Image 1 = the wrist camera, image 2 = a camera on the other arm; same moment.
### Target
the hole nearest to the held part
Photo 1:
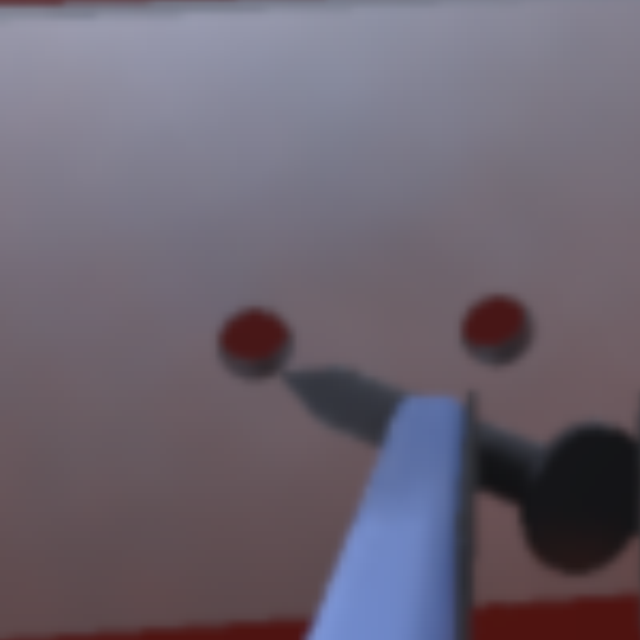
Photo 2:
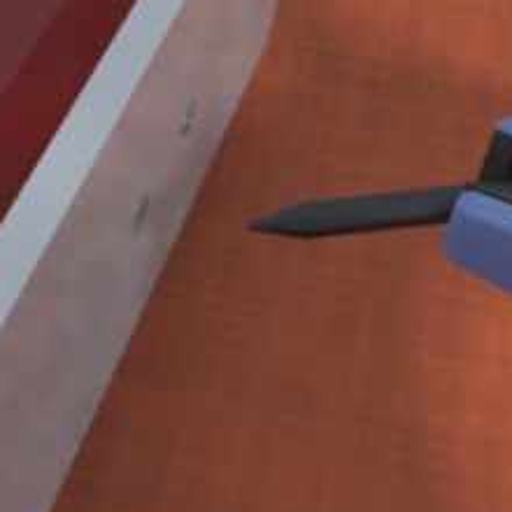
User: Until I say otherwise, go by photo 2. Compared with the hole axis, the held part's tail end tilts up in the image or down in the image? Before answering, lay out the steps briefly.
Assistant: Leading end at [246, 226]
20 mm back along its center line: [400, 209]
If it were straight, that would be at [404, 273]
The difference has a component of 61.6 px up in the image
At about 8.07 px/mm, that's 61.6 / 8.07 = 7.6 mm
Its tail end leans asin(7.6 / 20) = 22° that way, so its leading end points down in the image
Answer: up

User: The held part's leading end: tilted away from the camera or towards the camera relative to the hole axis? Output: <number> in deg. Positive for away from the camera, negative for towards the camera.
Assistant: -19

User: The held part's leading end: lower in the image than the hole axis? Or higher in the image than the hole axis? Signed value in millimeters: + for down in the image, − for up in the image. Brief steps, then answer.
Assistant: Leading end at [246, 226], hole at [140, 215]
Gap along the axis ≈ 13.3 mm
Pushed straight in, it lands at [145, 196]
Its miss has a component of 19.9 px up in the image
Scale that way ≈ 7.89 px/mm
Offset = 19.9 / 7.89 = 2.5 mm
Answer: -2.5
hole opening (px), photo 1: [255, 344]
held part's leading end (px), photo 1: [283, 375]
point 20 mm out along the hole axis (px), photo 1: [271, 433]
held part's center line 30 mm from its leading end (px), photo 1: [523, 472]
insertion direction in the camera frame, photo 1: [-0.17, -0.36, 0.92]
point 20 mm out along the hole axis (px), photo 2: [293, 261]
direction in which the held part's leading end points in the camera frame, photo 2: [-0.99, 0.10, -0.12]
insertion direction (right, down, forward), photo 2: [-0.94, -0.27, 0.23]
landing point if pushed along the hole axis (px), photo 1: [272, 319]
